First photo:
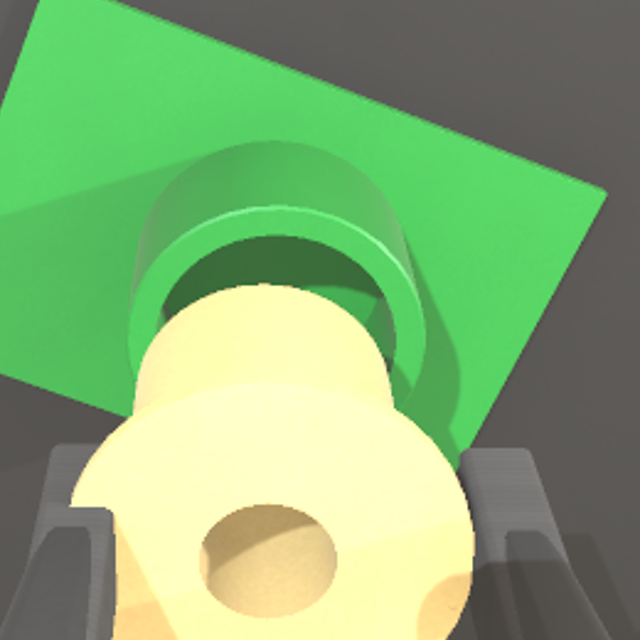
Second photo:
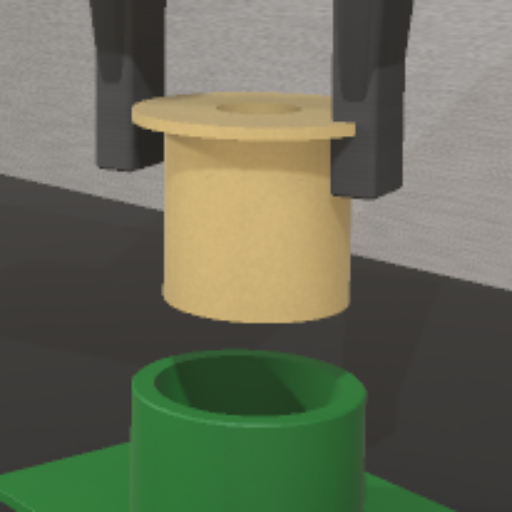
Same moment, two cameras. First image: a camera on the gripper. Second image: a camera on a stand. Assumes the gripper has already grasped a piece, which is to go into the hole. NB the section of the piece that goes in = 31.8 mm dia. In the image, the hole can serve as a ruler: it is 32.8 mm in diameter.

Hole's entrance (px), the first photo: [275, 345]
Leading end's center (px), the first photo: [262, 398]
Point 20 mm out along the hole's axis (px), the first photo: [279, 422]
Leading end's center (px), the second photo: [255, 297]
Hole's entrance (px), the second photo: [247, 384]
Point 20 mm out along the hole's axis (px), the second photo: [248, 273]
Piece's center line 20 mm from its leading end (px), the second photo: [257, 183]
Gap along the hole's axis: 16.3 mm
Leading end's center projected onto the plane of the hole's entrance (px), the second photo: [254, 388]
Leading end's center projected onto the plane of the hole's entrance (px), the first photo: [260, 336]
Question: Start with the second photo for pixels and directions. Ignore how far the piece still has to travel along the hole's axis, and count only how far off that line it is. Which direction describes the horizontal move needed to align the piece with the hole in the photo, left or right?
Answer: Left
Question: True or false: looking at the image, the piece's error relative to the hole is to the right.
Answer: True
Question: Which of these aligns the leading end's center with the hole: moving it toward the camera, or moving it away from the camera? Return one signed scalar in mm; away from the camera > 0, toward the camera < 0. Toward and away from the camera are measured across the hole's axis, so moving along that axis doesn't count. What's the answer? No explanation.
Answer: 2.0
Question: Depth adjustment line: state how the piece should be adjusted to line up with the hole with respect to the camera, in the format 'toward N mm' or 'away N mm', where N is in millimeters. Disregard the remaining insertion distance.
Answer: away 2.0 mm
